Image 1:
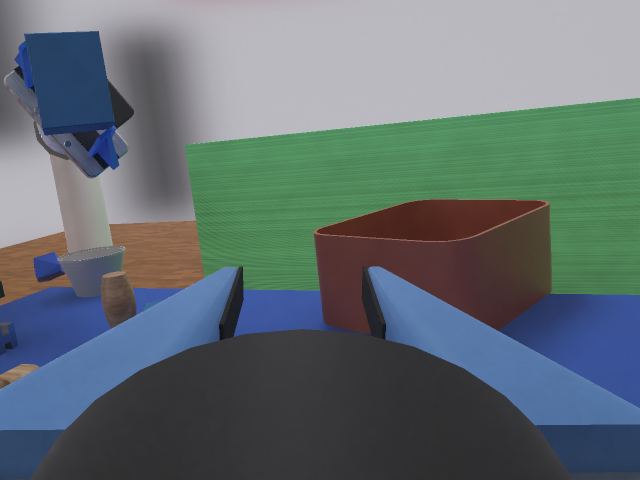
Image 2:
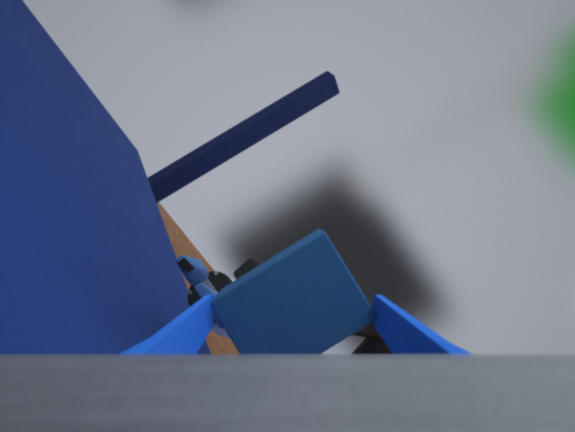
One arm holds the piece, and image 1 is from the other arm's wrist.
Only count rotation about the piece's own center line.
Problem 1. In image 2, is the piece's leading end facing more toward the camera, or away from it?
away

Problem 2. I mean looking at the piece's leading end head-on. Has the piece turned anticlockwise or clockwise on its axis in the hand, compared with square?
clockwise
